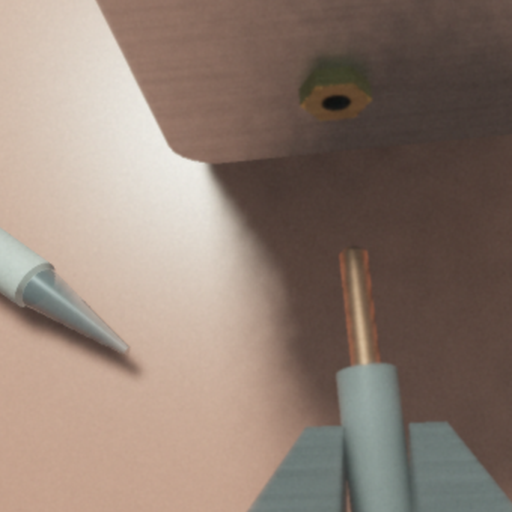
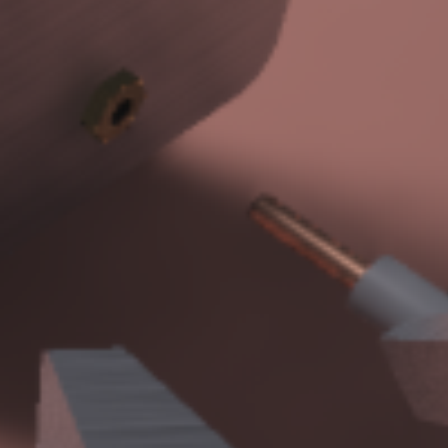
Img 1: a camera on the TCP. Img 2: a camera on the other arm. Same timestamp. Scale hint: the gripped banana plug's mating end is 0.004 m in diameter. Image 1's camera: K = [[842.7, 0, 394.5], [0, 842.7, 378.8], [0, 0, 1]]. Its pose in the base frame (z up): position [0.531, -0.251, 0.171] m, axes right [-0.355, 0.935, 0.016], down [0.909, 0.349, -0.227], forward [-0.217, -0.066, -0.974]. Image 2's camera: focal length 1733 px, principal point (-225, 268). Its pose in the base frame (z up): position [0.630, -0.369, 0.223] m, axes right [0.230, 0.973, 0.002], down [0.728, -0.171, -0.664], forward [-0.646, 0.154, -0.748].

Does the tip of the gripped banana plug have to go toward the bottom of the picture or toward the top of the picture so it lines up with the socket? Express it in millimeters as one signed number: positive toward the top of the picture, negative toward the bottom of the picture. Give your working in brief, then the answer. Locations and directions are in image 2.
Tip at (256, 204), socket at (121, 111)
Gap along the axis ≈ 23.7 mm
Pushed straight in, it lands at (121, 111)
Its miss has a component of 0.7 px toward the top of the picture
Scale that way ≈ 7.31 px/mm
Offset = 0.7 / 7.31 = 0.1 mm
=> -0.1
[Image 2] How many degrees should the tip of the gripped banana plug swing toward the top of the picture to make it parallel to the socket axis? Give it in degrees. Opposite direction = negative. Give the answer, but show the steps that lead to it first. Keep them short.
Tip at (256, 204)
20 mm back along its center line: (381, 291)
If it were straight, that would be at (381, 291)
The difference has a component of 0.0 px toward the top of the picture
At about 8.05 px/mm, that's 0.0 / 8.05 = 0.0 mm
Its tail end leans asin(0.0 / 20) = 0° that way
=> 0
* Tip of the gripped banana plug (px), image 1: (353, 250)
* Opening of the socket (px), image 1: (336, 102)
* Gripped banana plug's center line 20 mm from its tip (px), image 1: (368, 385)
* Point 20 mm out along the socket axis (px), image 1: (350, 226)
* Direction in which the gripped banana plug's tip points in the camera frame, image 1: [-0.12, -0.97, 0.22]
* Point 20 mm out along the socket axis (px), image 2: (234, 190)
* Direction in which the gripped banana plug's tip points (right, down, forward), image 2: [-0.65, -0.57, 0.50]
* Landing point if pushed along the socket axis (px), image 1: (336, 102)
